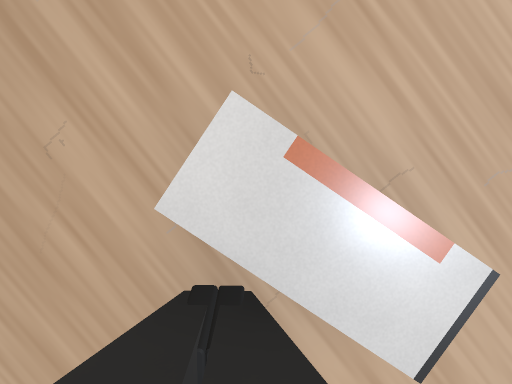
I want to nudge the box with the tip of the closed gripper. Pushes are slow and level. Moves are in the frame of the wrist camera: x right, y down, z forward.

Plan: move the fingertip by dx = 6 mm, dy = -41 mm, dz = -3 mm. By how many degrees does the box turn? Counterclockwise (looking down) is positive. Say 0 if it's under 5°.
-38
